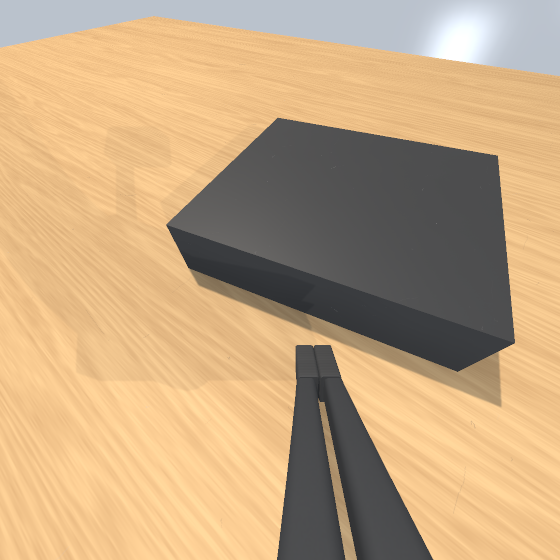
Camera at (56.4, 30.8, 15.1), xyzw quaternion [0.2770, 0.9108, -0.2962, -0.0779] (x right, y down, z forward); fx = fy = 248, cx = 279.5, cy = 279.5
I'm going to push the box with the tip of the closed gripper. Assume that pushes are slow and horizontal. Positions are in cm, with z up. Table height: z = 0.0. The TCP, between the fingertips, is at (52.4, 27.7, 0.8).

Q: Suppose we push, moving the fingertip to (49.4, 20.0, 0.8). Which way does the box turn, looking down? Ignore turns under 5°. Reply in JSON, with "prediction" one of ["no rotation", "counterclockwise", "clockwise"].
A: {"prediction": "clockwise"}

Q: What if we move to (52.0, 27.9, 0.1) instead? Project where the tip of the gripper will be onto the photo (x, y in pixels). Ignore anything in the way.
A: (318, 358)

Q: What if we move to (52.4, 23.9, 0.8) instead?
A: (277, 308)
